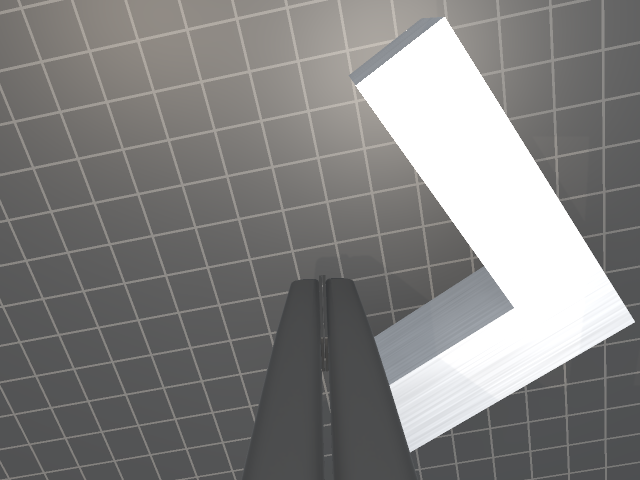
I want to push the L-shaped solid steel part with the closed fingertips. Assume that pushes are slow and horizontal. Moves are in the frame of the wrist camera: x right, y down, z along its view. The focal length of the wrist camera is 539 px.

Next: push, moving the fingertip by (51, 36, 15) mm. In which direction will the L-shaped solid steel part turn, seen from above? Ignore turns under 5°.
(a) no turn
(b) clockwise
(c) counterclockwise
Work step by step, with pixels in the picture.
The push goes from (322, 292) to (500, 413).
In the picture, it goes mostly right.
The center of mass is at (469, 264). Projected to the push's height, it's at (472, 269).
The push's line passes below the center of mass.
Pushing right, below the center of mass, turns it counterclockwise.
Answer: c
